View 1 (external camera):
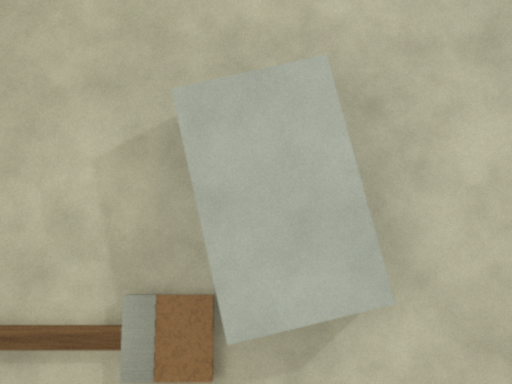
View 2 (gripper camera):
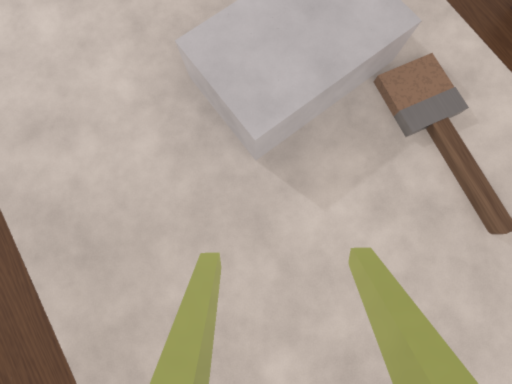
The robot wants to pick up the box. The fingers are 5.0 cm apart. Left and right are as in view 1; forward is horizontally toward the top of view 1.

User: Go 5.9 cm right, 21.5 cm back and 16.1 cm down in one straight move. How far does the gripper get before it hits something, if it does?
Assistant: About 26.0 cm
